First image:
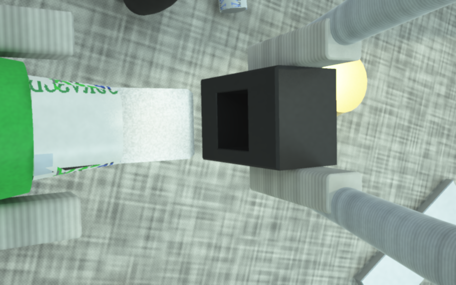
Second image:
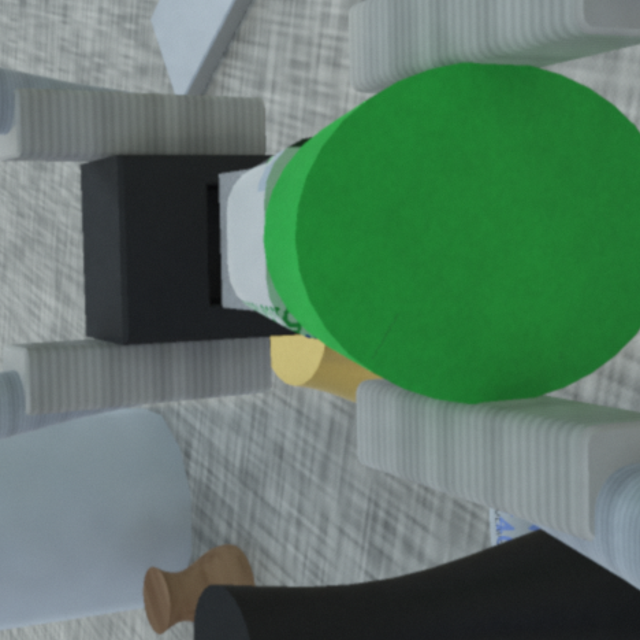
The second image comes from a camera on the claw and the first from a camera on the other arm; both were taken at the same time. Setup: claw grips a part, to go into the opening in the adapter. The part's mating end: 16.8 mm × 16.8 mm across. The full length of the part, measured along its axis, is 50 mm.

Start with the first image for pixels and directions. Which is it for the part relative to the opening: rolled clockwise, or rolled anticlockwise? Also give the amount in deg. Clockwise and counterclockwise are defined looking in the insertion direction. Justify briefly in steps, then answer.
Across its tip, its midline runs from (180, 95) to (182, 152)
Matched to the opening, that would run from (180, 95) to (182, 152)
So it's rolled about 0°
Answer: 0 deg
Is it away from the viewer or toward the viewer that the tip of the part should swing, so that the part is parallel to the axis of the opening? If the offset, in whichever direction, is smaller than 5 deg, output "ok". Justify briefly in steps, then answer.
If it were straight, the part would be seen about 65° from end-on
It's seen about 66° from end-on
Its back end leans 66 - 65 = 1° away from the viewer, so its tip points toward the viewer
Answer: ok
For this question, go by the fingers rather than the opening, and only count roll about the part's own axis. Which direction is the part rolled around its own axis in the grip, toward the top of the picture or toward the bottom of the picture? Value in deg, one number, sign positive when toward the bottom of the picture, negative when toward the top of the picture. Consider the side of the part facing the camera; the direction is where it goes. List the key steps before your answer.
Across its tip, its midline runs from (180, 95) to (182, 152)
Square in the fingers, that would run from (180, 95) to (182, 152)
So it's rolled about 0°
Answer: 0
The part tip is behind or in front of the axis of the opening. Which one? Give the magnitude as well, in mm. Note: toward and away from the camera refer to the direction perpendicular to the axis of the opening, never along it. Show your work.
The first image: tip at (181, 123), opening at (231, 120)
The second image: tip at (274, 239), opening at (264, 243)
Let g be the gap along the axis, d the offset away from the first image's camera, and s the offset downward in the first image
s ≈ 0.6 mm
In the first image it looks 13.0 mm out along the axis: 0.85 g + 0.53 d = 13.0
In the second image it looks 1.3 mm out along the axis: 0.39 g + 0.92 d - 0.01 s = 1.3
Solving: g = 19.6 mm, d = -6.9 mm
Answer: 6.9 mm in front
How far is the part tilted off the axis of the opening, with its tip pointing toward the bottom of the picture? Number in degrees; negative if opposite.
0
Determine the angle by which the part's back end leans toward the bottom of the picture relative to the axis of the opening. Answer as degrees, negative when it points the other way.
0
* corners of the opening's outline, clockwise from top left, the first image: (216, 93), (247, 89), (248, 151), (217, 148)
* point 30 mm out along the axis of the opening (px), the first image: (133, 122)
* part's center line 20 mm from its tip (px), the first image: (103, 125)
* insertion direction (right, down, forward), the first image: [0.85, -0.04, 0.52]
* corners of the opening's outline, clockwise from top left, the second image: (207, 184), (316, 183), (318, 299), (210, 304)
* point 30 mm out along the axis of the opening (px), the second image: (358, 241)
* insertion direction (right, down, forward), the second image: [-0.38, -0.04, 0.92]
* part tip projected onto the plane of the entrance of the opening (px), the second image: (220, 240)
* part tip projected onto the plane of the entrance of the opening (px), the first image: (244, 122)
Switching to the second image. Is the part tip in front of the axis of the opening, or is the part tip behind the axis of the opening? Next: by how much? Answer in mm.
6.9 mm in front
